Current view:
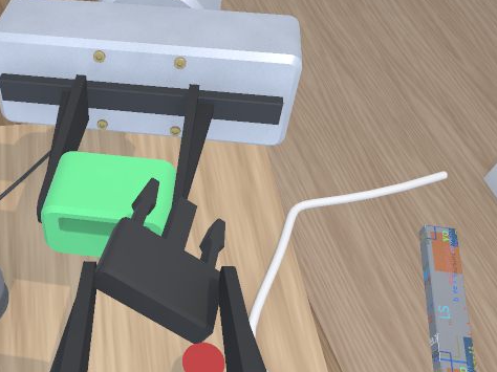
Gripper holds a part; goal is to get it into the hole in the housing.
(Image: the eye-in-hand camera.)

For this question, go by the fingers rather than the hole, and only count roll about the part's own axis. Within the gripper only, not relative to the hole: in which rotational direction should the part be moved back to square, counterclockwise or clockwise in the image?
Counterclockwise
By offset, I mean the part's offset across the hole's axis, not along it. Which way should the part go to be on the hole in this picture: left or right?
left
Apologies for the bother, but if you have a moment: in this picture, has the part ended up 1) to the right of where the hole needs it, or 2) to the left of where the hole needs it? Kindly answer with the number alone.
1
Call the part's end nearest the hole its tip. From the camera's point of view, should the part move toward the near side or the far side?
Toward the far side.
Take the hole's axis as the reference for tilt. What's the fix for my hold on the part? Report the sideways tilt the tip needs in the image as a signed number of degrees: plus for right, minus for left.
-7°
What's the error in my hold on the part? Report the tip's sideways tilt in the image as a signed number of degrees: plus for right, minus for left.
7°
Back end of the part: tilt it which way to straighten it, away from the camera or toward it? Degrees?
Away from the camera, 5°
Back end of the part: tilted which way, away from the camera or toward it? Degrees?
Toward the camera, 5°
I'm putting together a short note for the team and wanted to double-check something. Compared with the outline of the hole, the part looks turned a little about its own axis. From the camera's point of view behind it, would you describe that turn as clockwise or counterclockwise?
Clockwise
